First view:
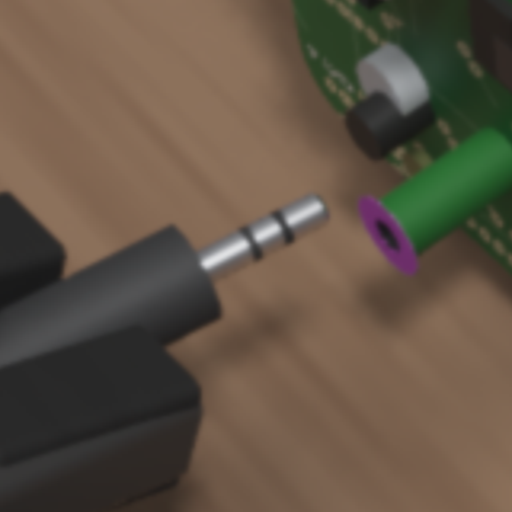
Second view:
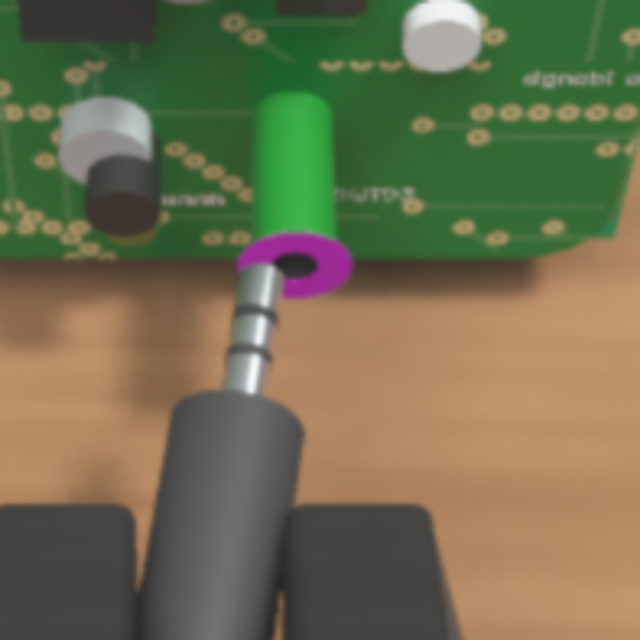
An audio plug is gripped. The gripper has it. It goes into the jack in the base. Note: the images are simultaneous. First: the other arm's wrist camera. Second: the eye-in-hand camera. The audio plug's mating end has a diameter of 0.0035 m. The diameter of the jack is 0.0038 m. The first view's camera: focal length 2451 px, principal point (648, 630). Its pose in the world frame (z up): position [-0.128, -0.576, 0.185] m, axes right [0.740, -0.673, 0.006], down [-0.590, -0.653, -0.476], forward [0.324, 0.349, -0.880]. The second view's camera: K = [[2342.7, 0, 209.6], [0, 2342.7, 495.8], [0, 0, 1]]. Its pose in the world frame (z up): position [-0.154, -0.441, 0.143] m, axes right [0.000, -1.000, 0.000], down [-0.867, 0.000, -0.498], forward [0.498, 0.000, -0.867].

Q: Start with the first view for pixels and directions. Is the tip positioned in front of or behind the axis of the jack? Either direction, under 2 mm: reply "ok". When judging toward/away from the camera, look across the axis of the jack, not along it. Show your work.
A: The first view: tip at (323, 206), jack at (387, 235)
The second view: tip at (262, 272), jack at (295, 265)
Let g be the gap along the axis, d the offset away from the first view's camera, and s the offset downward in the first view
s ≈ -5.8 mm
In the first view it looks 3.6 mm out along the axis: 0.94 g + 0.33 d = 3.6
In the second view it looks -2.5 mm across the axis (right is positive): -0.59 d + 0.8 s = -2.5
Solving: g = 5.1 mm, d = -3.6 mm
Final answer: In front
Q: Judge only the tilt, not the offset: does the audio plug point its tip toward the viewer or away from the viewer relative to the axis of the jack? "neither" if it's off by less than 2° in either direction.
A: Toward
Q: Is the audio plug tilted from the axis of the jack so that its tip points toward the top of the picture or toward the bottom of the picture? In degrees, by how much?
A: Down, 7°
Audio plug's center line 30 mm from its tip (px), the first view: (46, 348)
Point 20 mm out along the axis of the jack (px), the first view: (228, 346)
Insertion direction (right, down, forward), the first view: [0.74, -0.59, 0.32]
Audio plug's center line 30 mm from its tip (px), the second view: (205, 619)
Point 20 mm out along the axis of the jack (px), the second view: (299, 482)
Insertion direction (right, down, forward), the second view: [0.00, -0.87, 0.50]
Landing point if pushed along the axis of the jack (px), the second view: (262, 218)
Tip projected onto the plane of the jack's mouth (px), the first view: (364, 178)
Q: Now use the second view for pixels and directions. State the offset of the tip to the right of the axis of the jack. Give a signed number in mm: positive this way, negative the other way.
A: -2.5
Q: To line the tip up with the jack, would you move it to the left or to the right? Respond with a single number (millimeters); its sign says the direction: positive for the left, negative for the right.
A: -2.5
